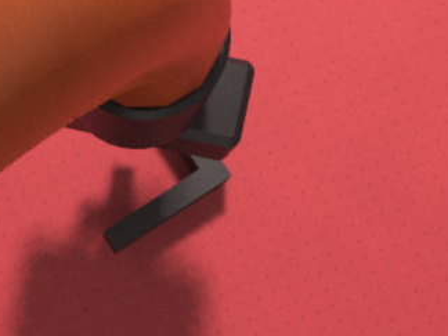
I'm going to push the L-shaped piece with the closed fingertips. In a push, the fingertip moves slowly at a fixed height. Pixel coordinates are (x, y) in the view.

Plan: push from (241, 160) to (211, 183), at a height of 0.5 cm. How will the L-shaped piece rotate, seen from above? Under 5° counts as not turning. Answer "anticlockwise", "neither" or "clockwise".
clockwise
